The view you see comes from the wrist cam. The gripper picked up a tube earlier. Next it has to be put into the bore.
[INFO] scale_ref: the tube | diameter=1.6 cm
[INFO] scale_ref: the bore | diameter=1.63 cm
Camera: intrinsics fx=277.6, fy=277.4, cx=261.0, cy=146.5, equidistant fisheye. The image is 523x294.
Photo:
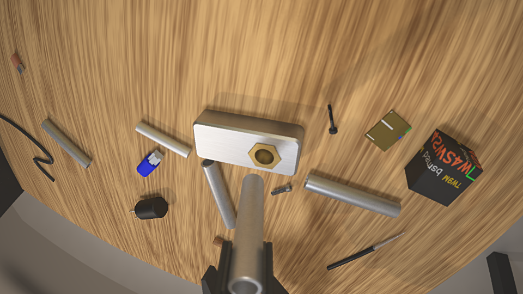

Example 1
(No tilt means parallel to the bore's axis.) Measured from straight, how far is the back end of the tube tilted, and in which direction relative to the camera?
18°, toward the camera
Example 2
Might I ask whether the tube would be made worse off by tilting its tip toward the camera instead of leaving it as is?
No
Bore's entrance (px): (264, 157)
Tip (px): (253, 183)
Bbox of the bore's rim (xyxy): [254, 149, 273, 164]
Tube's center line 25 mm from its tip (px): (251, 202)
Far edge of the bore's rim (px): (261, 163)
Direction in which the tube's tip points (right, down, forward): [0.01, -0.39, 0.92]
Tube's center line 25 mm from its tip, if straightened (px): (242, 208)
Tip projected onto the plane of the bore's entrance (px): (263, 157)
